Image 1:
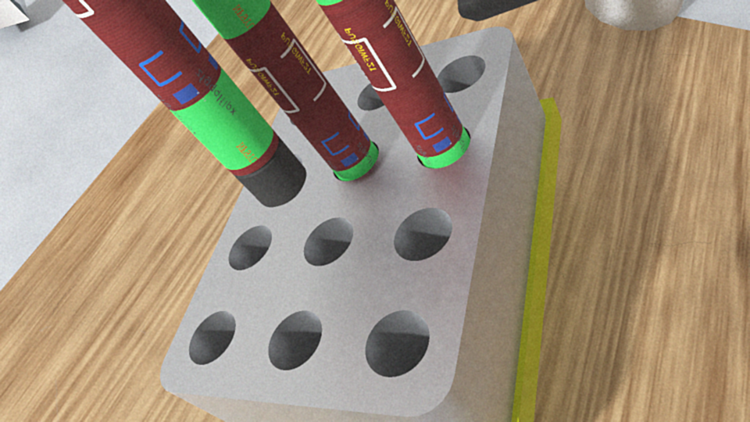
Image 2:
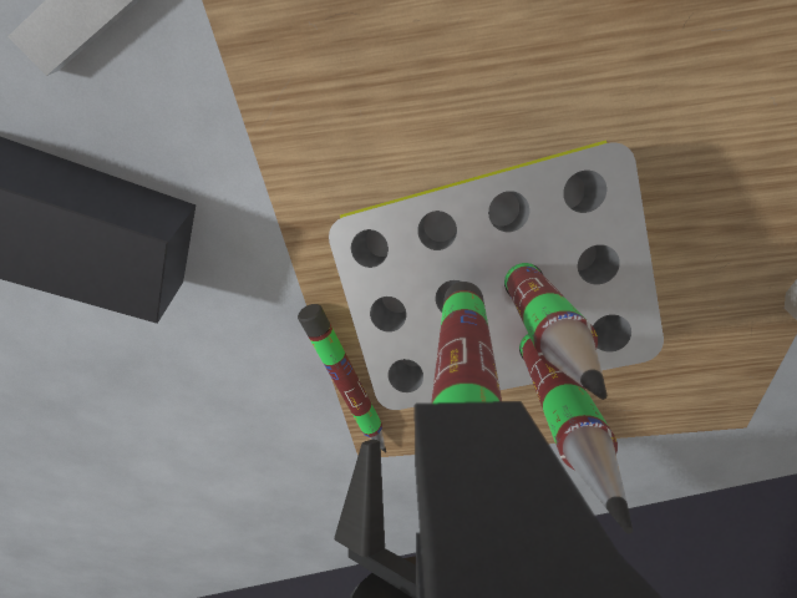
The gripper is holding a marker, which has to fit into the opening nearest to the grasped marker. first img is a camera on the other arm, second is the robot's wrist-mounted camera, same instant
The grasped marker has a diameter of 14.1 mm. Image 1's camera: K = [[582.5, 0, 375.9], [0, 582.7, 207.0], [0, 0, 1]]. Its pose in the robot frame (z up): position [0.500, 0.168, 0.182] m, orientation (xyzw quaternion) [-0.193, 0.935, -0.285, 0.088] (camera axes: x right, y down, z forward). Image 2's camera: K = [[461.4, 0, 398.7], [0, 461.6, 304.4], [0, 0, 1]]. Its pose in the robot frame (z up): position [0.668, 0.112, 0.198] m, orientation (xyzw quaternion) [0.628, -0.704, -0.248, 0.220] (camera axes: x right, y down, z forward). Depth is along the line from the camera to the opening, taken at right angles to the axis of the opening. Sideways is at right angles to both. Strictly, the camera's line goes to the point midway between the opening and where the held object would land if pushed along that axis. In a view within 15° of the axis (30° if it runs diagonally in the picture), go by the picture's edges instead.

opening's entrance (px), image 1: (328, 241)
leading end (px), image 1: (284, 186)
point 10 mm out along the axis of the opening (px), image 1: (307, 219)
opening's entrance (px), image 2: (454, 298)
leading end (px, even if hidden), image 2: (463, 299)
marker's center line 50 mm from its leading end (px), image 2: (465, 351)
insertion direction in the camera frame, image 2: [0.13, -0.24, 0.96]
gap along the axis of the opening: 18.7 mm
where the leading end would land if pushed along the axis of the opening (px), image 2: (463, 289)
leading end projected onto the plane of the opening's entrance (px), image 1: (323, 228)
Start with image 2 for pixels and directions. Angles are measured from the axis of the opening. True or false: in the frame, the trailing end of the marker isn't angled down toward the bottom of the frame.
False
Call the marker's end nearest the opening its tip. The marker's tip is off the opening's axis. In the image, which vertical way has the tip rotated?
Up
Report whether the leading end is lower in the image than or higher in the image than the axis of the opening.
higher
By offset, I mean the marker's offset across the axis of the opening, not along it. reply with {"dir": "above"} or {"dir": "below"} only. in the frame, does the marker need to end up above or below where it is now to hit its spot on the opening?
{"dir": "below"}
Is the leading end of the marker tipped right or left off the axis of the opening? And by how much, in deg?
0 degrees
